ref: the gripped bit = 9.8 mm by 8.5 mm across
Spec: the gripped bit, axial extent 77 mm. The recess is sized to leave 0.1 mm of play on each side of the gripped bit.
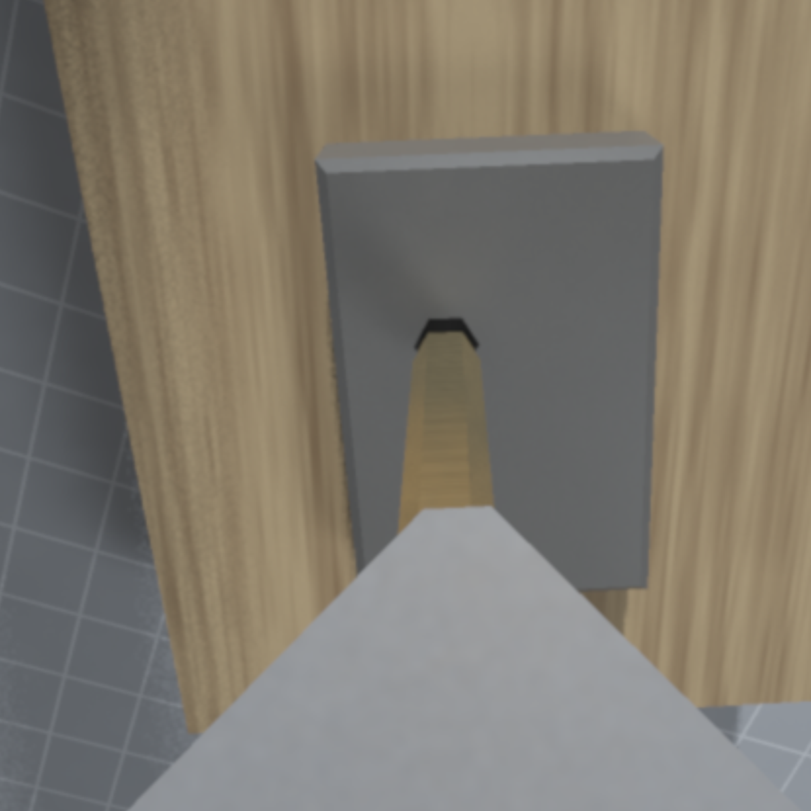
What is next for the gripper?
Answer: It's lined up and straight, so guide it straight in.
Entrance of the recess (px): [446, 346]
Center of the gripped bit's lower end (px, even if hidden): [446, 359]
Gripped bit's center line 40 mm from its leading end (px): [446, 481]
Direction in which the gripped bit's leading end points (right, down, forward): [-0.04, -0.42, 0.91]
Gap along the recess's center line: 6.2 mm
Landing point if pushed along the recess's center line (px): [446, 345]
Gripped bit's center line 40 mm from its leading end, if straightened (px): [446, 480]
